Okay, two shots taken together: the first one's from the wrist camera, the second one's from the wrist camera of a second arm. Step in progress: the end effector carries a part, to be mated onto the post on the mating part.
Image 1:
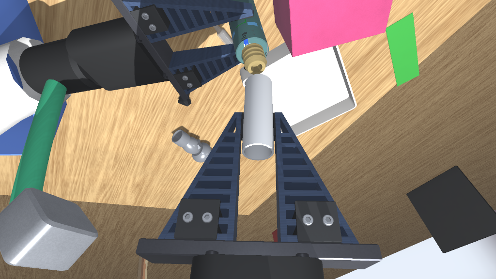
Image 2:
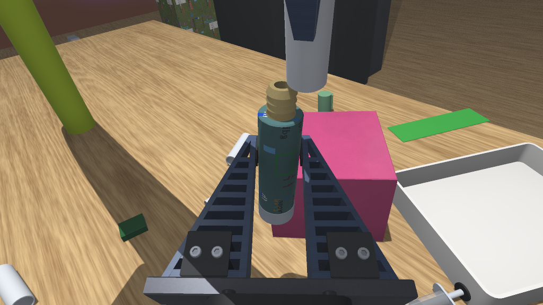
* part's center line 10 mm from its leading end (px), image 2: (307, 59)
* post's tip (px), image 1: (256, 67)
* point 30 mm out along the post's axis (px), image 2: (285, 8)
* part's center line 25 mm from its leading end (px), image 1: (258, 114)
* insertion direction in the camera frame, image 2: [-0.02, 0.76, 0.65]
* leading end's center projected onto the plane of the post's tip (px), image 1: (257, 80)
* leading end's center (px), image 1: (258, 83)
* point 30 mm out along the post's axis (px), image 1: (266, 106)
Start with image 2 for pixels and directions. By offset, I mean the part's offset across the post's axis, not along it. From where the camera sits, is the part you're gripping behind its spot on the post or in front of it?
In front
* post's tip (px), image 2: (282, 84)
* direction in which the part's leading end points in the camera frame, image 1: [0.03, -0.82, 0.57]
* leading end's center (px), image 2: (306, 80)
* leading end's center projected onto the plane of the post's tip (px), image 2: (305, 87)
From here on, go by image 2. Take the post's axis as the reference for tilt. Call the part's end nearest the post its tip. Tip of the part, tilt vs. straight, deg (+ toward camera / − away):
-11°
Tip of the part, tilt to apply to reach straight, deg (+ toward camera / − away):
11°
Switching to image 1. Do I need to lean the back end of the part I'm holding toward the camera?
No.
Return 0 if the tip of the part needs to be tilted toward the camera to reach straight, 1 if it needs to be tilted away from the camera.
0
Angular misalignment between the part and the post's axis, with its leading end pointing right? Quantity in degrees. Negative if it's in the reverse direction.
11
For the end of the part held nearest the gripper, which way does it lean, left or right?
left
